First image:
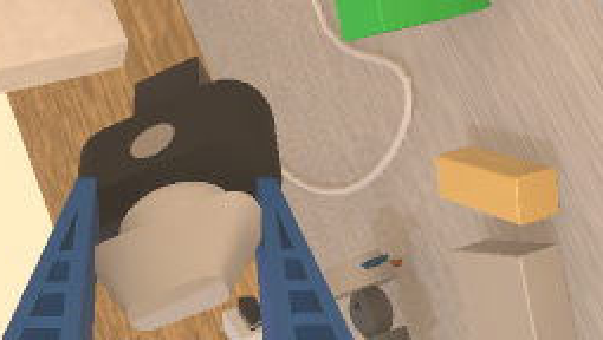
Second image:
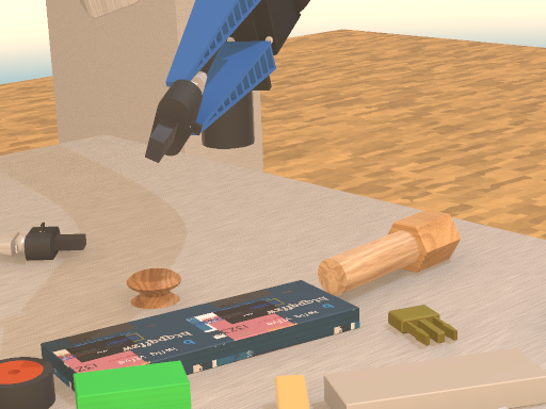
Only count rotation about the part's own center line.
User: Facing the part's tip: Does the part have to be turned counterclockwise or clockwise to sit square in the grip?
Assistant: counterclockwise
